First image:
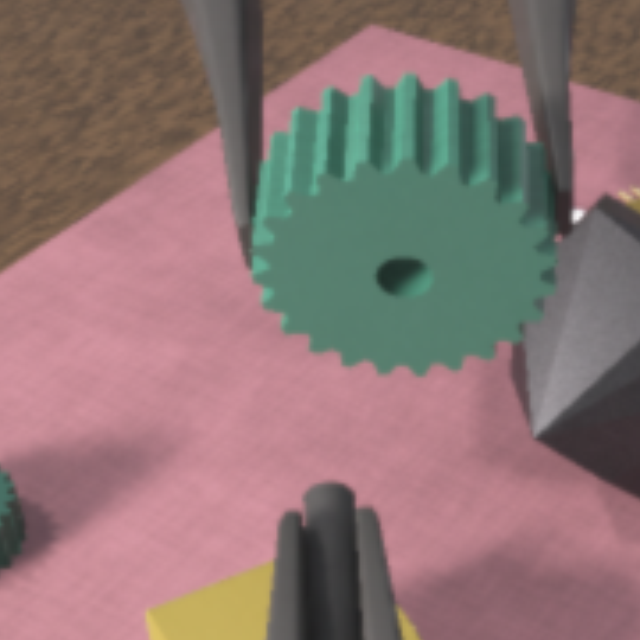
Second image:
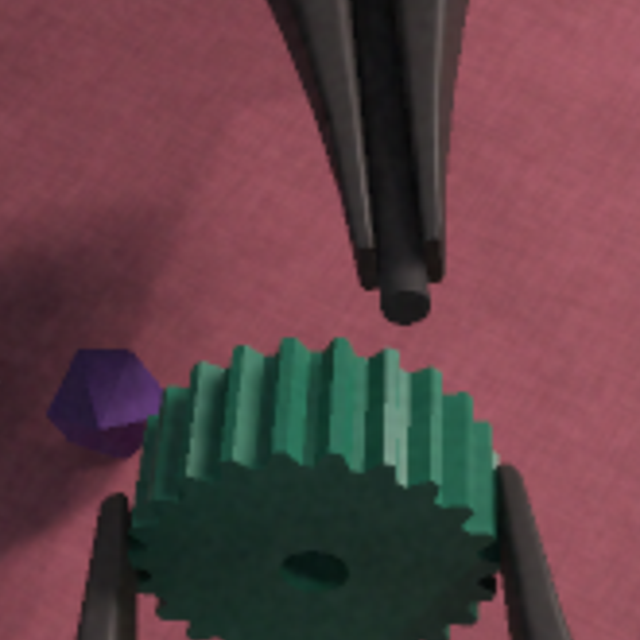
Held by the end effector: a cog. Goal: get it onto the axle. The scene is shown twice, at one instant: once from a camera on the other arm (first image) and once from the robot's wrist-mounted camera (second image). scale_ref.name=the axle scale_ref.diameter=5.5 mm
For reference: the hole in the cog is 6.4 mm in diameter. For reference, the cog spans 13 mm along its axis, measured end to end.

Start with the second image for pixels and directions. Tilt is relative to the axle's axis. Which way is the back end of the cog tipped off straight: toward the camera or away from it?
The back end is tipped toward the camera.
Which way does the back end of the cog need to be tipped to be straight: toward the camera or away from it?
The back end needs to be tipped away from the camera.
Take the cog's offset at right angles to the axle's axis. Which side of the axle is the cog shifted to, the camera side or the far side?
The camera side, 6.3 mm.
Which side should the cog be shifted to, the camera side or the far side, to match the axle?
The far side, 6.3 mm.
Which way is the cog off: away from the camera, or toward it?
toward
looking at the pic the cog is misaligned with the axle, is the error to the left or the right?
to the left
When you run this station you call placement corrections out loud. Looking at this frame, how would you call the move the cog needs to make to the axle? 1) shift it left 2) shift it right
2
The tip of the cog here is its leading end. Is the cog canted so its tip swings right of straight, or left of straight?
Right
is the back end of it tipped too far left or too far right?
left
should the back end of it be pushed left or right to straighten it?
right
